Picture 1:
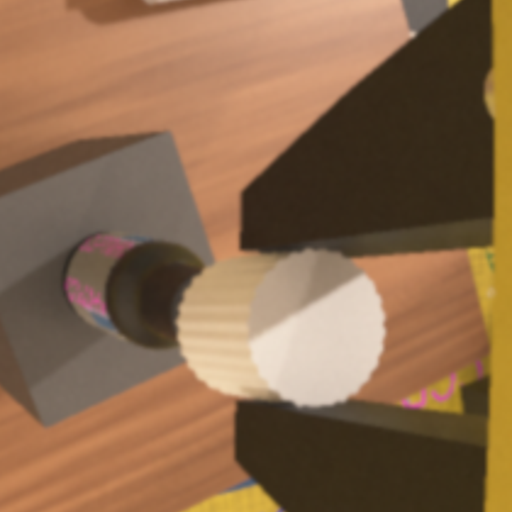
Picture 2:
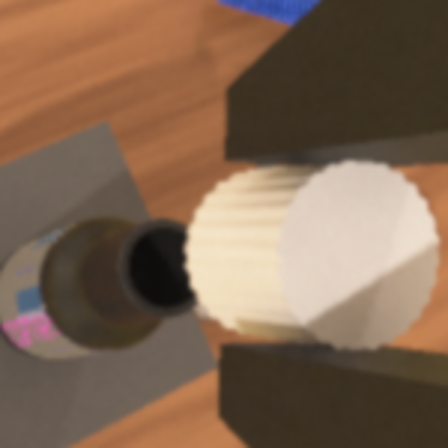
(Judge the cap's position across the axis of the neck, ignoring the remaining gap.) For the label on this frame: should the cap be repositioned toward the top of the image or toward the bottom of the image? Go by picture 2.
Top
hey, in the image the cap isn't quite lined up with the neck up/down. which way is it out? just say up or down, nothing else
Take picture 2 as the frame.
down
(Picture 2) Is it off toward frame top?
No
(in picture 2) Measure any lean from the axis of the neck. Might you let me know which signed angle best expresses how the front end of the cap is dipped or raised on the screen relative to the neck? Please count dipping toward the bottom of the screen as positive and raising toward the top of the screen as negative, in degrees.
-7°
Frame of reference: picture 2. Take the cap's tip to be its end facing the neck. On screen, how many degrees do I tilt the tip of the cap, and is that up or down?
7°, down
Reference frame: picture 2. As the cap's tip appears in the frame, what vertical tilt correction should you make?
Tip tilted down
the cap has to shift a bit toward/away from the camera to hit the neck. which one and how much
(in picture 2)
toward, 3.5 mm
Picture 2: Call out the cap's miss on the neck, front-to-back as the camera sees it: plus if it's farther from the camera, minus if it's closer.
+3.5 mm
